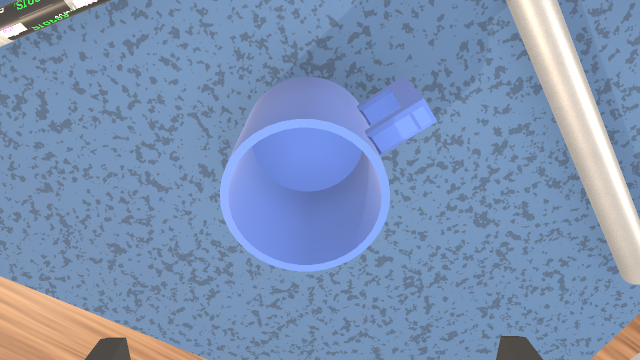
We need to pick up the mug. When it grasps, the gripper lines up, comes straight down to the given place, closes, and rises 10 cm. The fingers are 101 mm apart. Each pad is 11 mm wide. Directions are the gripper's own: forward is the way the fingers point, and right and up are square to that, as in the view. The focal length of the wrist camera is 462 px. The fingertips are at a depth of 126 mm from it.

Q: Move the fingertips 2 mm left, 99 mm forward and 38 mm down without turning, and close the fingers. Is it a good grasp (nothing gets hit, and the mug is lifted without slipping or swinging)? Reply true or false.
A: false

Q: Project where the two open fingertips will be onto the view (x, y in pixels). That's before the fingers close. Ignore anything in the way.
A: (210, 261) and (411, 260)

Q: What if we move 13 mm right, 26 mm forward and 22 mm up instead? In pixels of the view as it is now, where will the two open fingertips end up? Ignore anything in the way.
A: (190, 231) and (520, 231)

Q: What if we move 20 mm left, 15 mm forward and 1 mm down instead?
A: (80, 316) and (415, 315)

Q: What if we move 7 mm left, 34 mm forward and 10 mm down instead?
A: (148, 297) and (437, 296)
